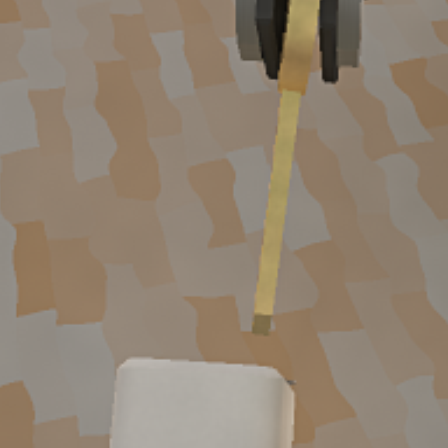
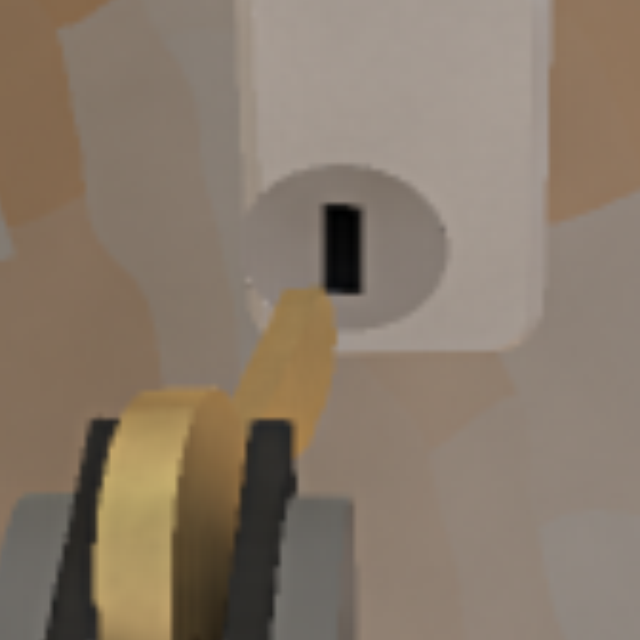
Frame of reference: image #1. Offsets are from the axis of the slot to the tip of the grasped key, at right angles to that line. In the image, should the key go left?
Yes

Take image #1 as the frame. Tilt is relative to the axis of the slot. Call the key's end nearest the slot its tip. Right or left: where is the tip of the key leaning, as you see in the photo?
left

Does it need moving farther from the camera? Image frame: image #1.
No.

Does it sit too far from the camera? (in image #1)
Yes.

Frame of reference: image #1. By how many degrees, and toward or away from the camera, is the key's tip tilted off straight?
20 degrees, away from the camera.
